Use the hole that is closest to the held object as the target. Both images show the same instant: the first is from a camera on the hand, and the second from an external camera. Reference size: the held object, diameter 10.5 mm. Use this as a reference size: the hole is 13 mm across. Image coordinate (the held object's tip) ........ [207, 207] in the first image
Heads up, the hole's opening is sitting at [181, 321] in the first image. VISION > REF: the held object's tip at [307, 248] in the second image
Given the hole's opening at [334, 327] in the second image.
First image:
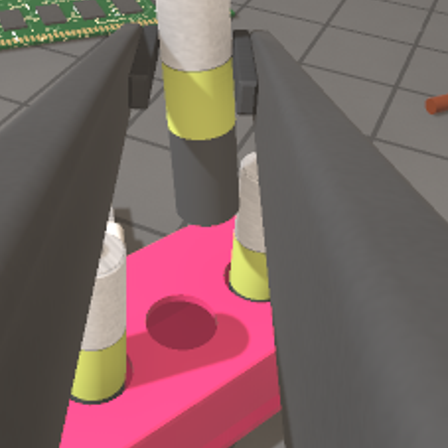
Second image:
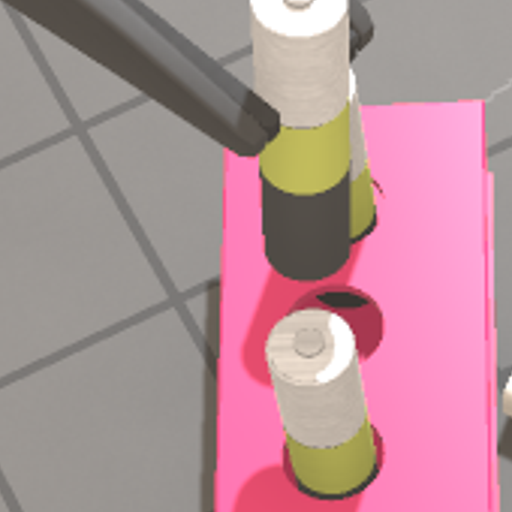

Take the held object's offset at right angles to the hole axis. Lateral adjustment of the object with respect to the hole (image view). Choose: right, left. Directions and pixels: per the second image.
Right
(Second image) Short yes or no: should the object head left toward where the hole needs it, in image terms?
No
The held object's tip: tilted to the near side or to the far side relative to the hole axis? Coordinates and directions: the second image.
near side
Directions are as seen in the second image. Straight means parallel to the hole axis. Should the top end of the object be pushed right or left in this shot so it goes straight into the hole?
Left.
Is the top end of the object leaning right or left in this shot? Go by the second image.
Right.
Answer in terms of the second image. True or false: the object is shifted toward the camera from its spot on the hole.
True
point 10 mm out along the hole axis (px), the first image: [183, 280]
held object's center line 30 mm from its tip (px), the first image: [195, 45]
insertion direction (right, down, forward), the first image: [-0.05, 0.86, 0.51]
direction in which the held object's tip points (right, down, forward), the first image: [0.07, 0.87, 0.49]
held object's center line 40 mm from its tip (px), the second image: [300, 22]
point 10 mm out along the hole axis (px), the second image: [325, 286]
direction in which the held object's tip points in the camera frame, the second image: [-0.02, 0.50, 0.87]
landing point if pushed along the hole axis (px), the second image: [328, 353]
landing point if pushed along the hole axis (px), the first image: [200, 313]
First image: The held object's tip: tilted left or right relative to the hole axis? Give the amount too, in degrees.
right, 6.7 degrees
